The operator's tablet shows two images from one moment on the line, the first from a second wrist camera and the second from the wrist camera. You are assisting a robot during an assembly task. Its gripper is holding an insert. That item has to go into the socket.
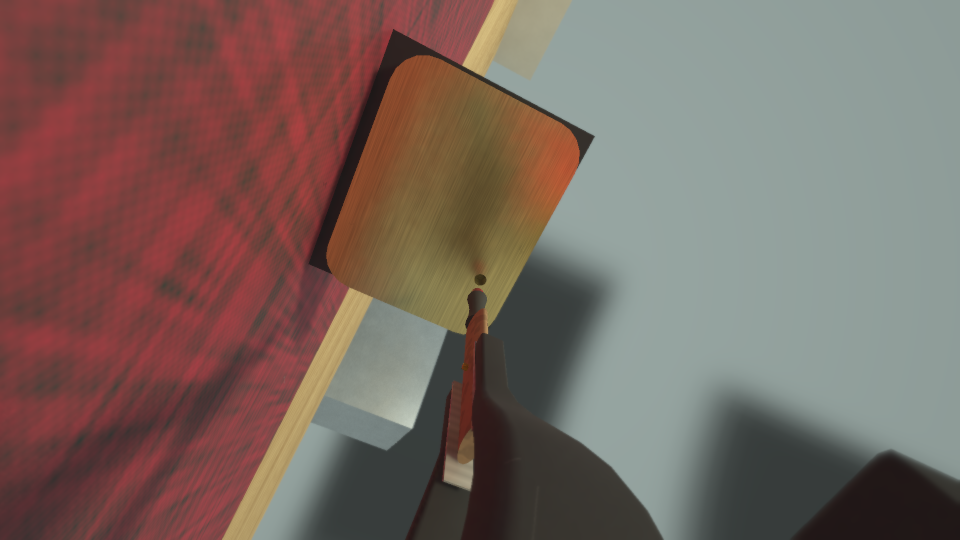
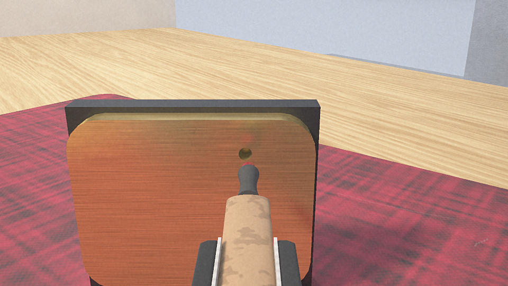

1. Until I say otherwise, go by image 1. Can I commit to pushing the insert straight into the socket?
No. Move the insert 1 mm right and 1 mm closer to the camera. Then guide it straight in.
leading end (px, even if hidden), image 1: (477, 292)
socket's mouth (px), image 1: (480, 279)
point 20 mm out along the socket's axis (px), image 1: (480, 304)
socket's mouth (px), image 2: (245, 154)
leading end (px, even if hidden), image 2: (248, 166)
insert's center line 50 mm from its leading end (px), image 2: (247, 271)
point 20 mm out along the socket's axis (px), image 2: (243, 181)
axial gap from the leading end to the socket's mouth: 9 mm
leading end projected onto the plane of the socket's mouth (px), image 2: (248, 155)
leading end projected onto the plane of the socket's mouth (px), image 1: (477, 282)
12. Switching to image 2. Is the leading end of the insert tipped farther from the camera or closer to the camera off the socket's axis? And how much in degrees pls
0.0°
